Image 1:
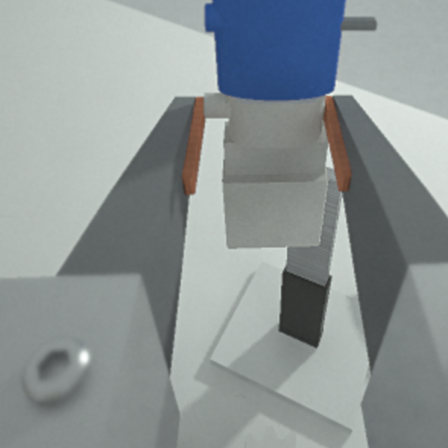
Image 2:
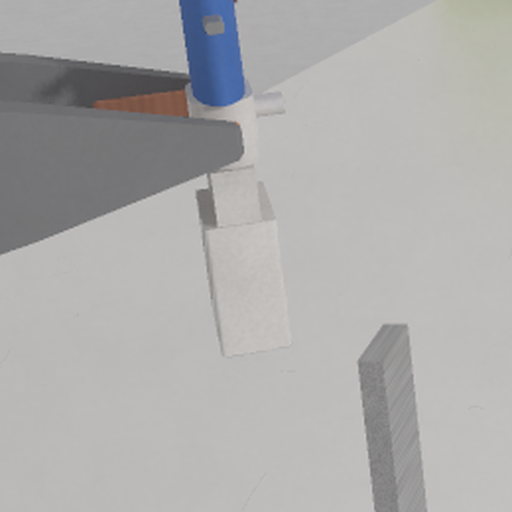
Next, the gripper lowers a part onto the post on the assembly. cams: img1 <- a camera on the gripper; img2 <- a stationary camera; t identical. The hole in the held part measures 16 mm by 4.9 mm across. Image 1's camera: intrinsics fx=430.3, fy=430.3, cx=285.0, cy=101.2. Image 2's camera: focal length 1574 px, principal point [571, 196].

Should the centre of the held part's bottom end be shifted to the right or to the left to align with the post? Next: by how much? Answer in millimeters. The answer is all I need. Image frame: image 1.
Right, 11.6 mm
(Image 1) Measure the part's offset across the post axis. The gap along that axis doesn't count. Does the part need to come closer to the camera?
No.
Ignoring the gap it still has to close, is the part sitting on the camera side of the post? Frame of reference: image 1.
Yes
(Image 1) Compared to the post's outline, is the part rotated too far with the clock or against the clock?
against
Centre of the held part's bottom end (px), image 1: [272, 228]
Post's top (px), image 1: [319, 169]
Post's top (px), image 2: [383, 341]
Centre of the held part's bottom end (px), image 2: [251, 328]
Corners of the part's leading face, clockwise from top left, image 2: [212, 310], [278, 299], [293, 347], [222, 359]
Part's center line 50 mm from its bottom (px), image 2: [213, 54]
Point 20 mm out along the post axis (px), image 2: [371, 233]
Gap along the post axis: 0.4 mm
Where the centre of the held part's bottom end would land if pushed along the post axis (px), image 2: [251, 330]
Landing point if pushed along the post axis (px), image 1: [272, 229]
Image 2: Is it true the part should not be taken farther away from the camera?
Yes
